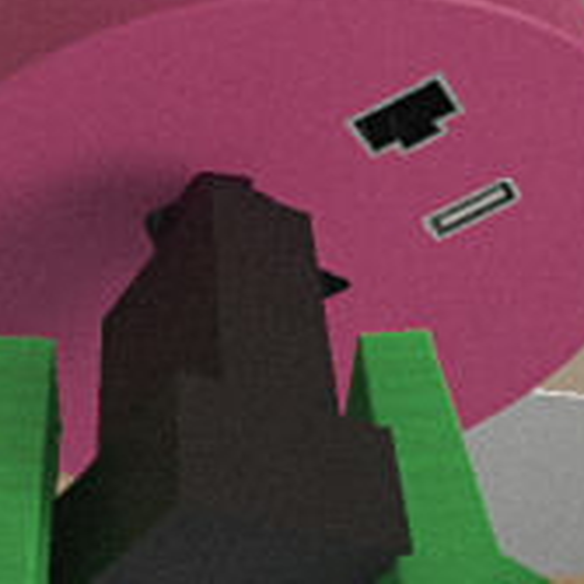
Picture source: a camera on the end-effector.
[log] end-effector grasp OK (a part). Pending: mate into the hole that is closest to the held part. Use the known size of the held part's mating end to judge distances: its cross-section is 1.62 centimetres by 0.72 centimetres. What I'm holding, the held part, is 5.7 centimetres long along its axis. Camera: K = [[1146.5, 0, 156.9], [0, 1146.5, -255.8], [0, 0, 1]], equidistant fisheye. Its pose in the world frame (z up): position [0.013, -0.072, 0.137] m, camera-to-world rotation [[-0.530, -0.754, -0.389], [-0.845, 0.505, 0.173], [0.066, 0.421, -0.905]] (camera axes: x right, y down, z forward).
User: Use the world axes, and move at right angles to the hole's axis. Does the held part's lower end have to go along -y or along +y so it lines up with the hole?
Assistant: +y
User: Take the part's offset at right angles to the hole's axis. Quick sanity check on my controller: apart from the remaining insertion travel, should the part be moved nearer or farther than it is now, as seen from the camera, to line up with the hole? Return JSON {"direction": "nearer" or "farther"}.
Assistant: {"direction": "farther"}
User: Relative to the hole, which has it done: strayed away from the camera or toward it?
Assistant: toward
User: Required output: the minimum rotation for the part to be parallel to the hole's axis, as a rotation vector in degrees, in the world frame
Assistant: [1, -6, 0]
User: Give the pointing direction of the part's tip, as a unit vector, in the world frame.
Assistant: [-0.11, -0.01, -0.99]
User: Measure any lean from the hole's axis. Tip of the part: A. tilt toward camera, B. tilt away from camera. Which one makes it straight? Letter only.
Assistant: A
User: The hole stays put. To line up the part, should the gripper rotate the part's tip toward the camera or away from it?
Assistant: Rotate the tip 5° toward the camera.
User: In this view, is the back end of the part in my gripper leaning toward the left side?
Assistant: Yes
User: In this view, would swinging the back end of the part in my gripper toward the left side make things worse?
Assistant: Yes
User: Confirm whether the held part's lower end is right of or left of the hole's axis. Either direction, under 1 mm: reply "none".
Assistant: none
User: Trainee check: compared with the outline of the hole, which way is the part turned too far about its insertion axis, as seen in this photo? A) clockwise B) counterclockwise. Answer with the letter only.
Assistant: B
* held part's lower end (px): [199, 207]
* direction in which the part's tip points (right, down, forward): [0.00, -0.35, 0.94]
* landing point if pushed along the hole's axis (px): [199, 203]
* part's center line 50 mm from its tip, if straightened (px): [245, 554]
